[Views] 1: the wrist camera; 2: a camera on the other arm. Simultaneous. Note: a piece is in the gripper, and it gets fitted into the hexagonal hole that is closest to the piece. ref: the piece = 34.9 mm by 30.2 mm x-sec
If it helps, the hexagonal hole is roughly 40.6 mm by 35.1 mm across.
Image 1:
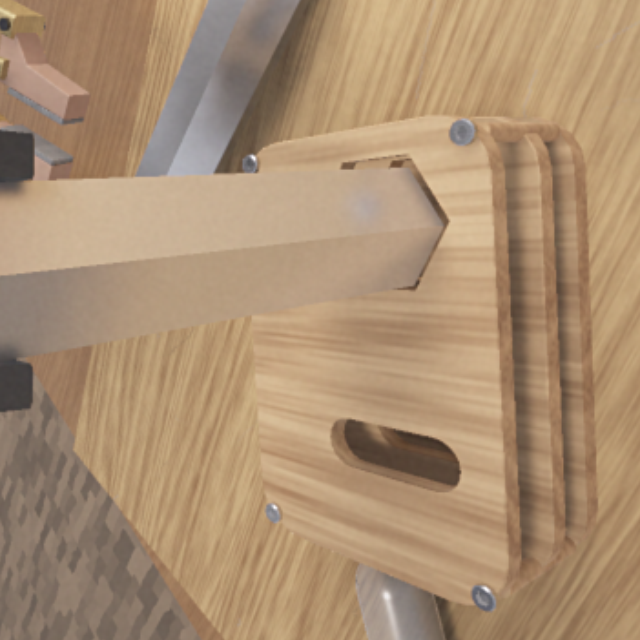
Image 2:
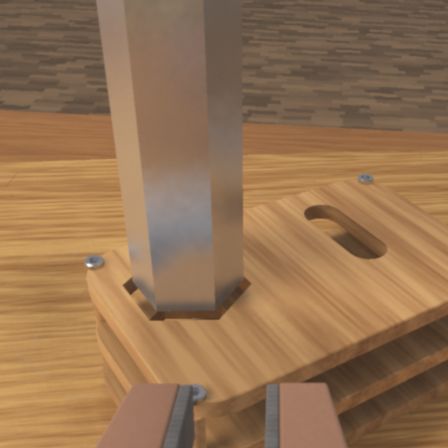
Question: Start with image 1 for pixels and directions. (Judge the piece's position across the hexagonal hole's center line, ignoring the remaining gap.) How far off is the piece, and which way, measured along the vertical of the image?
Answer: 1.2 mm toward the bottom

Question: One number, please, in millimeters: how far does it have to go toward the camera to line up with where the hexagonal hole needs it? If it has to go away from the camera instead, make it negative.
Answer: -1.3 mm

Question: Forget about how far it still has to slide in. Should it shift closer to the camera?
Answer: No

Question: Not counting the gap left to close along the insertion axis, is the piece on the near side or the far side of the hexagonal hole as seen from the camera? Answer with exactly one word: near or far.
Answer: near
